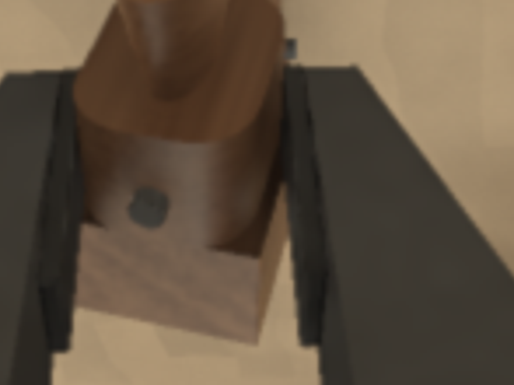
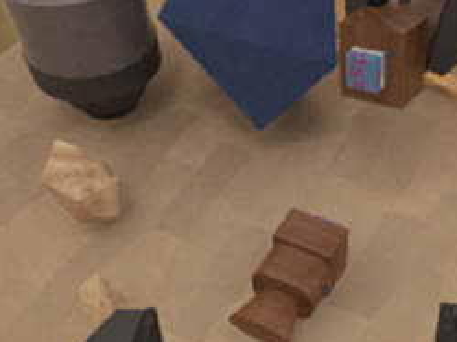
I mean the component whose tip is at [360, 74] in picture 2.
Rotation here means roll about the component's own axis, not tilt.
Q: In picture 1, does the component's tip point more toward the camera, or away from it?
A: Away

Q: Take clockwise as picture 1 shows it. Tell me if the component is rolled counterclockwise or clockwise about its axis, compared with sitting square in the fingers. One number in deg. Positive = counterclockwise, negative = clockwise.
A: -16

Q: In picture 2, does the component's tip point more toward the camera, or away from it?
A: Toward
